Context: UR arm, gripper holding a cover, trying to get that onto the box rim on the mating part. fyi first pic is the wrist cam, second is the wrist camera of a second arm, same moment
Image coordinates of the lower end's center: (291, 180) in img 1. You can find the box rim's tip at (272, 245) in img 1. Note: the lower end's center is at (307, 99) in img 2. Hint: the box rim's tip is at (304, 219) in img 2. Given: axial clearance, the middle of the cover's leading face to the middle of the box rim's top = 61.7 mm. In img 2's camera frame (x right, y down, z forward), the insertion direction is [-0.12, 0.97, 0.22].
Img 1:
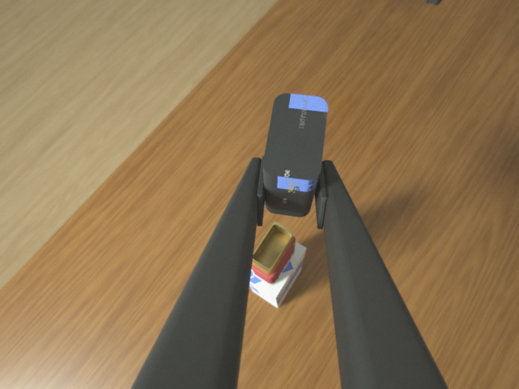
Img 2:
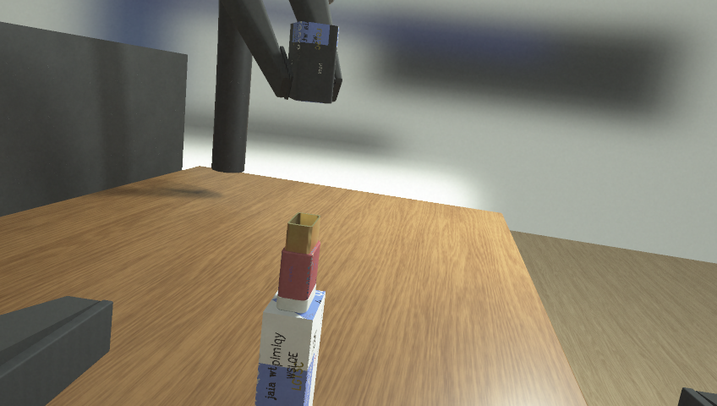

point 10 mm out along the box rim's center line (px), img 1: (271, 241)
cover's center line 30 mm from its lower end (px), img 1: (295, 139)
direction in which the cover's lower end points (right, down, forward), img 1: [0.04, 0.38, 0.92]
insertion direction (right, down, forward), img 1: [0.06, 0.36, 0.93]
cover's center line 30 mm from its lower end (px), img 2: (313, 32)
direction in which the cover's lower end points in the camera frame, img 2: [-0.11, 0.96, 0.25]
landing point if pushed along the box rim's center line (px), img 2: (295, 226)
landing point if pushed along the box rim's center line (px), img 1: (289, 224)

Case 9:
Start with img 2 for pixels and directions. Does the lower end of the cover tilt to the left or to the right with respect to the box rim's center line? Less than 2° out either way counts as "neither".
neither

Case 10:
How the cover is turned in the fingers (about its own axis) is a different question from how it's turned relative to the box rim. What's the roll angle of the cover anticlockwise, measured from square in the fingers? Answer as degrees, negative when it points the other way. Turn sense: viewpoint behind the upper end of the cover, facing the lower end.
-6

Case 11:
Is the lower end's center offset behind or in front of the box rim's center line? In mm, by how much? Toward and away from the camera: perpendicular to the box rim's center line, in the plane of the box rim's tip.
in front, 14.5 mm

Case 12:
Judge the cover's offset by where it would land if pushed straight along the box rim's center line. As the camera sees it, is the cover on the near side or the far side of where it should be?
the near side

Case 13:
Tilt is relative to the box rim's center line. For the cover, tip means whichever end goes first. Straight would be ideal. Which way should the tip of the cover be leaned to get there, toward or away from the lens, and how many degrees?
Toward the lens, 2°

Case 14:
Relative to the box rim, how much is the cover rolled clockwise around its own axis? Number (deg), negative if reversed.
-24

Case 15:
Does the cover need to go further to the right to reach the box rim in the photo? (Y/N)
Y

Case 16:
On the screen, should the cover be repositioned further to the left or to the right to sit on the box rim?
It should be repositioned further to the right.

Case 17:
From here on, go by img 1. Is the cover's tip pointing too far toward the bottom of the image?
Yes
